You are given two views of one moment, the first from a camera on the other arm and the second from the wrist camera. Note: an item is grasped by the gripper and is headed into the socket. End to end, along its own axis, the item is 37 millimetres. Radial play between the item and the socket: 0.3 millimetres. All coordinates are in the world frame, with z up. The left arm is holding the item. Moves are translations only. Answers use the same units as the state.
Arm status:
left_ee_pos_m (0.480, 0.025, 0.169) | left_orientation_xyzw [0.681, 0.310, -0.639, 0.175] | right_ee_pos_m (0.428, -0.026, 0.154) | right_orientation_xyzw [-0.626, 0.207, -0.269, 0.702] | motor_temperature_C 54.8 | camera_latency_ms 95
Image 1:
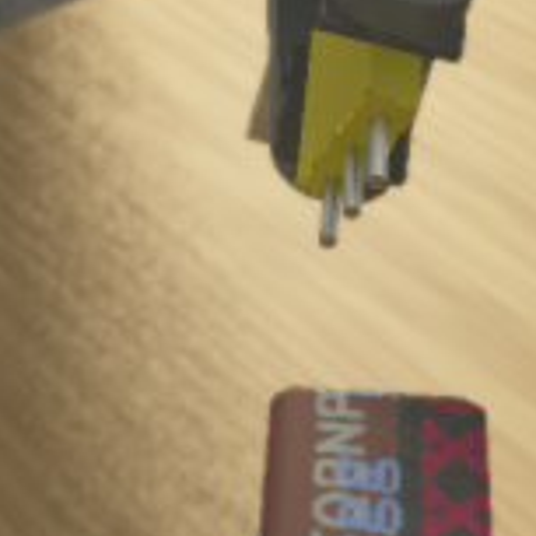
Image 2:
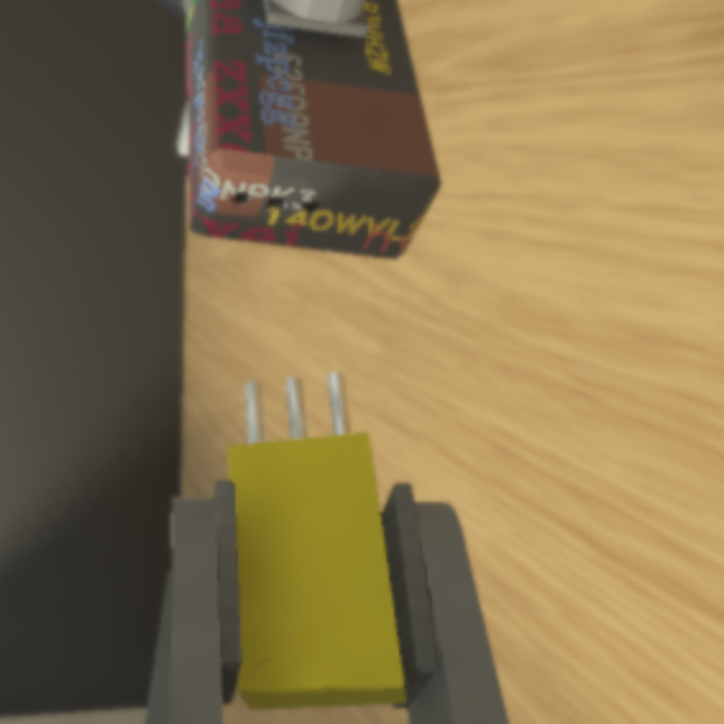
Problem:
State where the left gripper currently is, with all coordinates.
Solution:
(0.480, 0.025, 0.169)
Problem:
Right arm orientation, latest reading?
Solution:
[-0.626, 0.207, -0.269, 0.702]
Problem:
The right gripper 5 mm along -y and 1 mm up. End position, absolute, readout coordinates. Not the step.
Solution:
(0.428, -0.031, 0.155)
